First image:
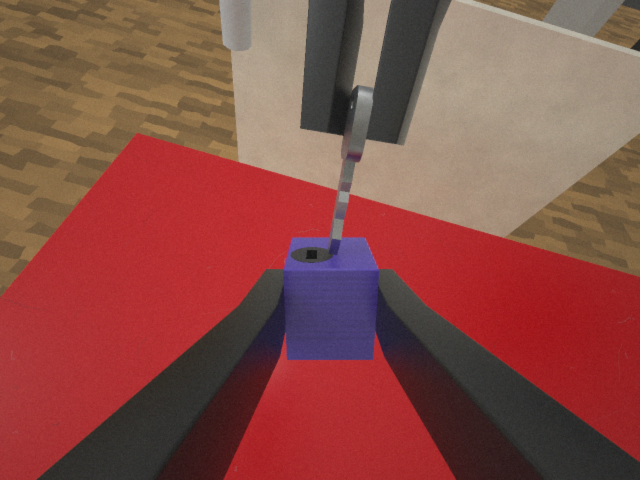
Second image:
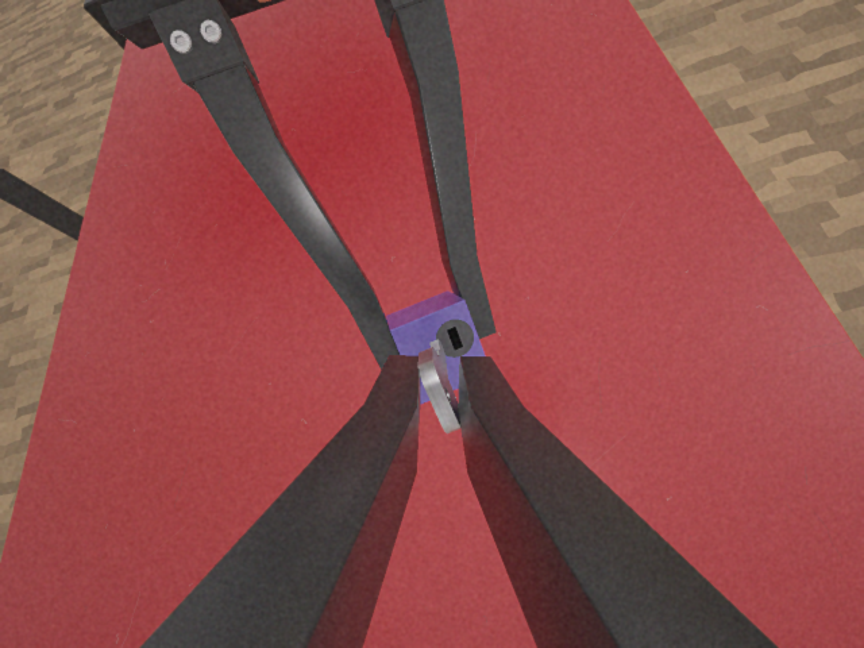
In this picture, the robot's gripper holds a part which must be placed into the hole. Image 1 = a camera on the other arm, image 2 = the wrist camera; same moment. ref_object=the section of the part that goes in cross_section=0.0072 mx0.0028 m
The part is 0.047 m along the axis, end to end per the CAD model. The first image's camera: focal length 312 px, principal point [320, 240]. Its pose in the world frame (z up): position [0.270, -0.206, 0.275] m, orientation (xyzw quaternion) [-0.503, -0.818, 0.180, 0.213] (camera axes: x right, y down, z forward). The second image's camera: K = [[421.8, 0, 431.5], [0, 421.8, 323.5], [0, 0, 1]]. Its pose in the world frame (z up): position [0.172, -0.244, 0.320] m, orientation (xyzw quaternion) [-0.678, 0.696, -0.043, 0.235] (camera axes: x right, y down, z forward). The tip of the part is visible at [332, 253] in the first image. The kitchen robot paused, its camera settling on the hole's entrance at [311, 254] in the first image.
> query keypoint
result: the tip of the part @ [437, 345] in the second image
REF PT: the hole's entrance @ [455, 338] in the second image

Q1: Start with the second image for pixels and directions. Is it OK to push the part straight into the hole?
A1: No. Swing the part's back end 8.2° to the right and 3.4° toward the top of the picture, pivoting on its tip. Shift the part 6.1 mm to the right and 2.0 mm toward the top of the picture. Then push it straight in.
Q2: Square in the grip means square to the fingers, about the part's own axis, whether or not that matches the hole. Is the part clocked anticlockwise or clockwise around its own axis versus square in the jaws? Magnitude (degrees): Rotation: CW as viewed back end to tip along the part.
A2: 23.7° anticlockwise
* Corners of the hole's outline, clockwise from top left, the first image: [307, 250], [317, 250], [316, 259], [306, 259]
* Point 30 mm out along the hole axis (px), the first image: [310, 155]
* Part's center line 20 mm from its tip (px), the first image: [343, 189]
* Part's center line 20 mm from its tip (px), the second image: [438, 365]
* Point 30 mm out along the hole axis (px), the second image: [477, 362]
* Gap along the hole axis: 0.6 mm
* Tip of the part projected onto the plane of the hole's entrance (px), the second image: [437, 344]
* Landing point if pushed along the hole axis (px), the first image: [332, 254]
